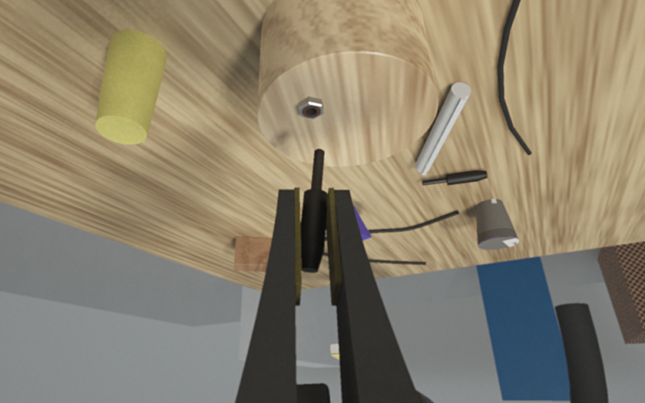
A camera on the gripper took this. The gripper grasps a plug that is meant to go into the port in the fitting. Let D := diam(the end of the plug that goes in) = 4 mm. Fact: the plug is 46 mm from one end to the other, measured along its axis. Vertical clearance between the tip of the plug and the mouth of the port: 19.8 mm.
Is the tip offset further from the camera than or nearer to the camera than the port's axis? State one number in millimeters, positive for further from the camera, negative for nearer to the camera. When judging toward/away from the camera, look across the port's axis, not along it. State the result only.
-2
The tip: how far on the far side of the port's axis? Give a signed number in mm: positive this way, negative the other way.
-2
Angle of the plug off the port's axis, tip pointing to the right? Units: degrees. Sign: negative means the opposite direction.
6
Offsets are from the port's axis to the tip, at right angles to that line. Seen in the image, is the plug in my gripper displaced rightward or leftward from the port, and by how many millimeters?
Rightward, 3 mm
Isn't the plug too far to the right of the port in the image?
Yes
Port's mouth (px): (311, 111)
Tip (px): (319, 150)
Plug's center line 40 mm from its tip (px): (310, 253)
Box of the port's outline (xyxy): [305, 108, 316, 115]
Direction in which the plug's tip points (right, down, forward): [0.09, -0.92, 0.39]
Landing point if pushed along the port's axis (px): (318, 107)
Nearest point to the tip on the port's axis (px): (312, 154)
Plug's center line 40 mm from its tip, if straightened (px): (322, 253)
